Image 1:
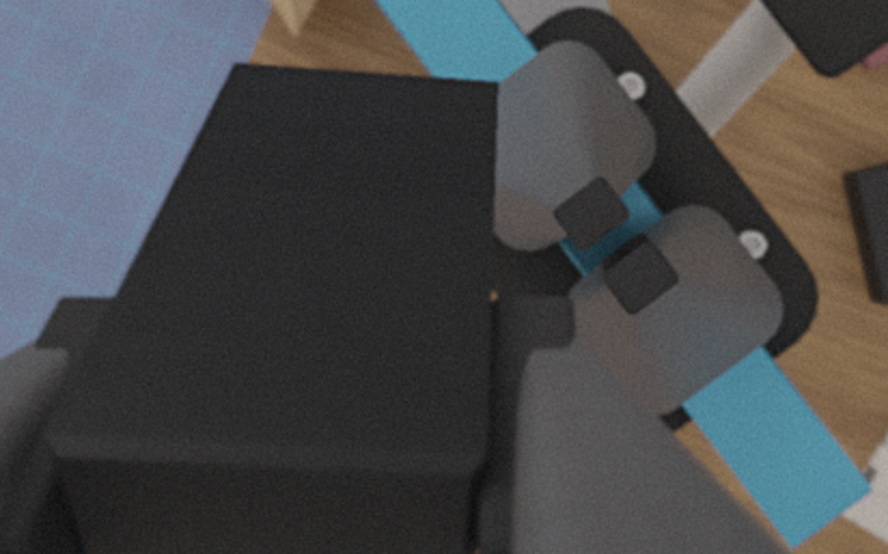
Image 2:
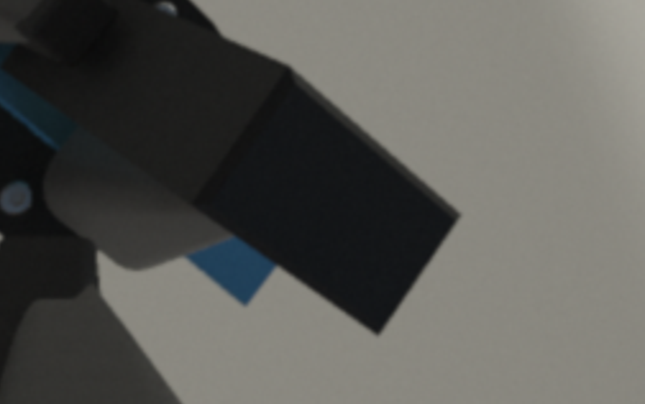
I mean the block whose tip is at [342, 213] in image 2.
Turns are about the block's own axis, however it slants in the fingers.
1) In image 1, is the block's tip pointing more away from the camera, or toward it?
Away
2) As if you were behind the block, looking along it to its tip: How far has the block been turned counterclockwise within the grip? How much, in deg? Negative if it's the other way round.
-5
